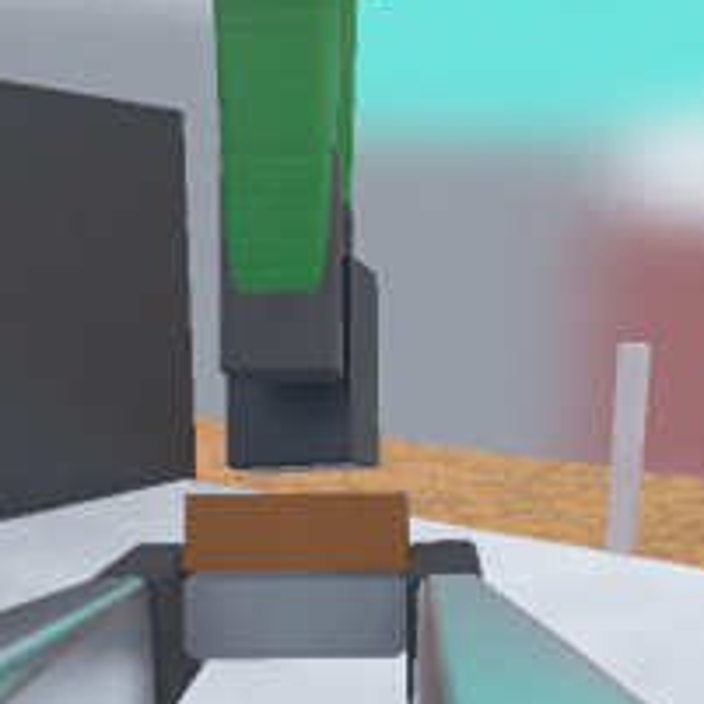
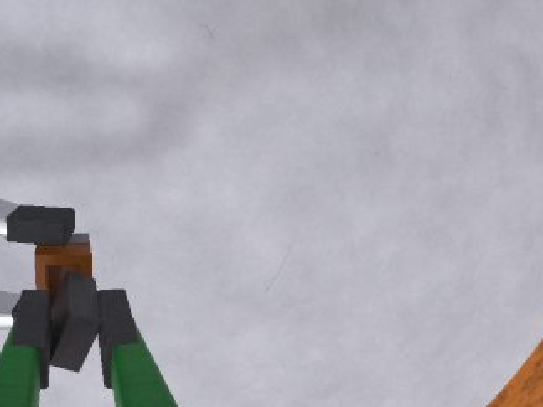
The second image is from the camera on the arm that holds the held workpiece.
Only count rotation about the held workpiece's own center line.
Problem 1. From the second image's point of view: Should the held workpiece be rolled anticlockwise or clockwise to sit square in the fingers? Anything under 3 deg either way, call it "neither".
Anticlockwise
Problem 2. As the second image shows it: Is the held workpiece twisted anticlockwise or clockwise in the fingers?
Clockwise
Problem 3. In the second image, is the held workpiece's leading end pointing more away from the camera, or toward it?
Away
